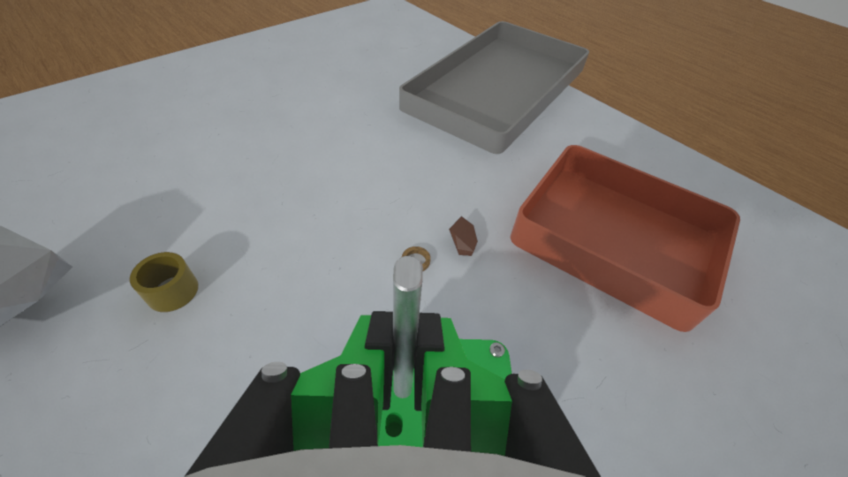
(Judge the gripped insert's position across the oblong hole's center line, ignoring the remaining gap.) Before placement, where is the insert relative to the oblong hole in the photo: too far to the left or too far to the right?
It's too far to the right.

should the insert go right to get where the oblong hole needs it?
no
